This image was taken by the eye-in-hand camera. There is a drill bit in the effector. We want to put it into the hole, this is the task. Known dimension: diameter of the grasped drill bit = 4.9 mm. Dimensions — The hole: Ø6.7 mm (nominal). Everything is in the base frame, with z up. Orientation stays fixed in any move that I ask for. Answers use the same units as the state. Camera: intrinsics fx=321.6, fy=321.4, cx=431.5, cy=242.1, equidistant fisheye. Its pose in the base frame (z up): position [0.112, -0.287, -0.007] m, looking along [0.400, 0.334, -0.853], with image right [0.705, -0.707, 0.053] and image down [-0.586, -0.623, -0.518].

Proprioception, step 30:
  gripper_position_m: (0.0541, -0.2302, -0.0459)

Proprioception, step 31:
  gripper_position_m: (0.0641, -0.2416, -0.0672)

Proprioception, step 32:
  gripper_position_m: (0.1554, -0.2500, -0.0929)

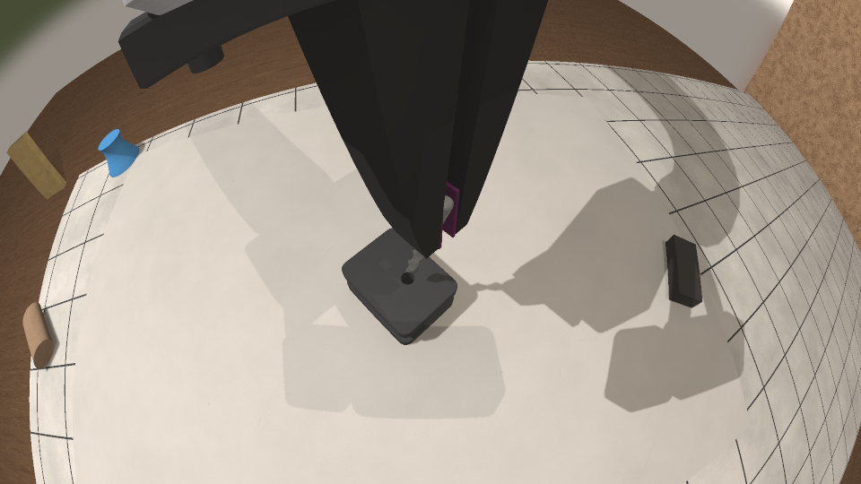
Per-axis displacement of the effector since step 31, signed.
(0.0913, -0.0084, -0.0257)
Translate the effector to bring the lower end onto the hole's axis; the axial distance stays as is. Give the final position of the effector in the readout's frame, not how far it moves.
(0.1560, -0.2476, -0.0929)
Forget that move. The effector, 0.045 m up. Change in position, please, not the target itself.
(0.0000, 0.0000, 0.0450)
